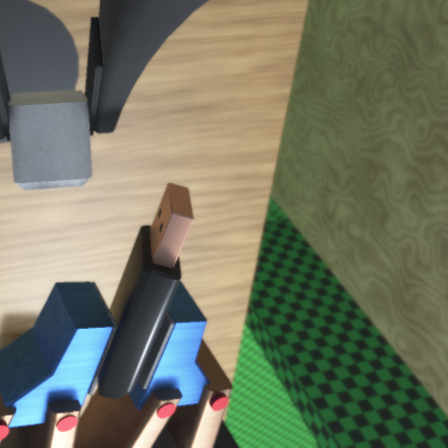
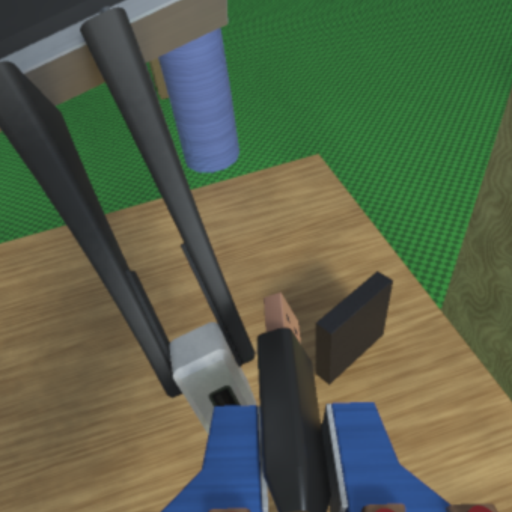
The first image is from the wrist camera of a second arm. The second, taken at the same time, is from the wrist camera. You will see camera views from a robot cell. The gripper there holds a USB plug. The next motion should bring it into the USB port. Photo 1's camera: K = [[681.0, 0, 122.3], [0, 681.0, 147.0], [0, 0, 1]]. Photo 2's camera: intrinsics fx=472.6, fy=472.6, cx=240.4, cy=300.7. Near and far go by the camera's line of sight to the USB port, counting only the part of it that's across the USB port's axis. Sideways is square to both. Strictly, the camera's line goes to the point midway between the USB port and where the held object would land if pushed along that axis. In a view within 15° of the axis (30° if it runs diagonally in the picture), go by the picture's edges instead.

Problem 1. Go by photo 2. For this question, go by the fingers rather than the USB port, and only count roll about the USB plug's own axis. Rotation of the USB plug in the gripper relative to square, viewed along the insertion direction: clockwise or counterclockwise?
Counterclockwise
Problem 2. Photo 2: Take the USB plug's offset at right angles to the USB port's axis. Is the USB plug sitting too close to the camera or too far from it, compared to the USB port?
Too close
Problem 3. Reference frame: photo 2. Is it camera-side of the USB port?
Yes.
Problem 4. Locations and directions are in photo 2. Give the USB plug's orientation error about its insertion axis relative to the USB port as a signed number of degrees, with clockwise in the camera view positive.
-4.7°
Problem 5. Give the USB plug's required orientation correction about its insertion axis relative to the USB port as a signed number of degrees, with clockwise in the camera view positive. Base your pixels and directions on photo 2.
4.7°
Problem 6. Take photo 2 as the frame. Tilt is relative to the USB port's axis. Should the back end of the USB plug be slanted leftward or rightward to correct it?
It should be slanted rightward.
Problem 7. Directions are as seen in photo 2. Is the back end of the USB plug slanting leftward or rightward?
It slants leftward.
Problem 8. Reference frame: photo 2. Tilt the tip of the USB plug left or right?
Left
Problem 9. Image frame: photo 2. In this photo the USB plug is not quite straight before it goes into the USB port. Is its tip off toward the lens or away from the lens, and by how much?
Toward the lens, 18.8°
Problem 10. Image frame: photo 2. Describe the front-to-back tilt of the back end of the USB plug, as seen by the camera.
Leaning away from the camera
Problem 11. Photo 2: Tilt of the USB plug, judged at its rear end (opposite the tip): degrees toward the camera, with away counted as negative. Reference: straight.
-18.8°
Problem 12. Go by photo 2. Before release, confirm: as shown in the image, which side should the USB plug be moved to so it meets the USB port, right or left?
Left
